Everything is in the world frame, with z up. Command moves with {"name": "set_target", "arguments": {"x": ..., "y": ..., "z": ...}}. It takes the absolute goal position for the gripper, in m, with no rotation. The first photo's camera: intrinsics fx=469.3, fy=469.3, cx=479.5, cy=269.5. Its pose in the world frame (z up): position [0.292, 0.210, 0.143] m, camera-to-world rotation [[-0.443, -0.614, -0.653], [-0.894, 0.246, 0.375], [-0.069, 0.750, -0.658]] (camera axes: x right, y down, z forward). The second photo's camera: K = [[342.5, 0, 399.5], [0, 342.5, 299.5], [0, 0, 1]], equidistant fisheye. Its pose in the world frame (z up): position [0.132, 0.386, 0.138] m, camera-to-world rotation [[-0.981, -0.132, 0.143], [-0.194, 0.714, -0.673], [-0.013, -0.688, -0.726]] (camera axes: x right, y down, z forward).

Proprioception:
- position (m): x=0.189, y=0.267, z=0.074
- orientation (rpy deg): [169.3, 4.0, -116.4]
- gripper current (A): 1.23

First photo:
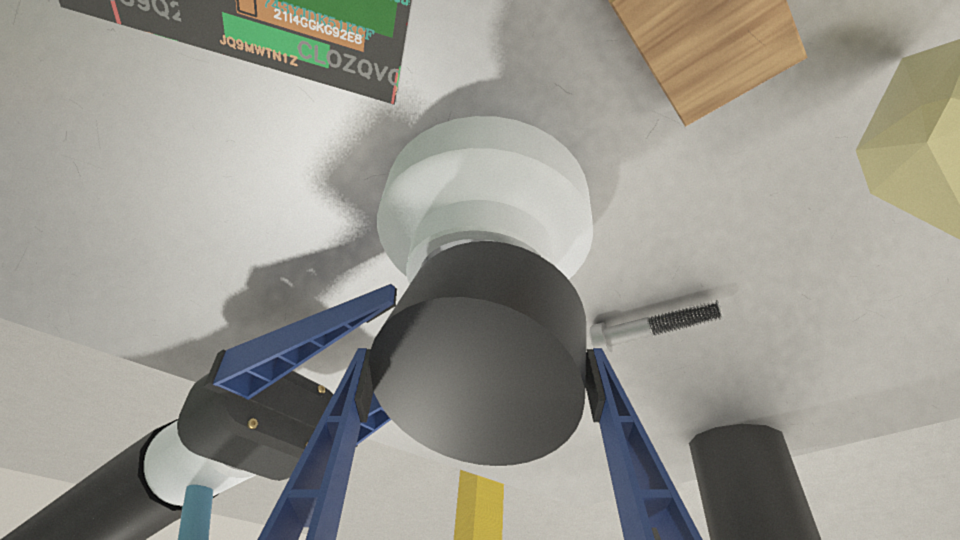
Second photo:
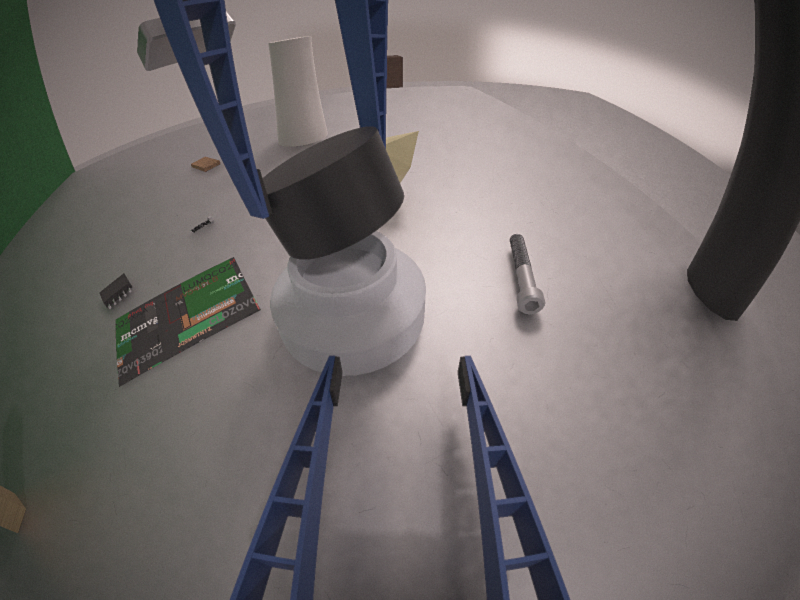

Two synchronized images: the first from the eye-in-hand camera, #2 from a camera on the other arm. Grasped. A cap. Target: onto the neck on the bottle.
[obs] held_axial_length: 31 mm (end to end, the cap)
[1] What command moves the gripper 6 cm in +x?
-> {"name": "set_target", "arguments": {"x": 0.249, "y": 0.267, "z": 0.074}}
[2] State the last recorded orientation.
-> [169.3, 4.0, -116.4]
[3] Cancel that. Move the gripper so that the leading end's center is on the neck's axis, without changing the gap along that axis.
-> {"name": "set_target", "arguments": {"x": 0.190, "y": 0.273, "z": 0.074}}
